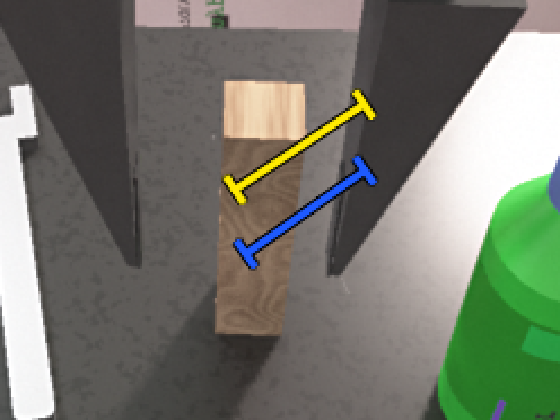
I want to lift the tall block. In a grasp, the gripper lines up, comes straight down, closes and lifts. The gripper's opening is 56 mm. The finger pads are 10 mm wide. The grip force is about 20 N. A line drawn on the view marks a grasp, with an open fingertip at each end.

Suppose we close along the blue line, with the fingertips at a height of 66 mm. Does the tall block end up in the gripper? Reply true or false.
false
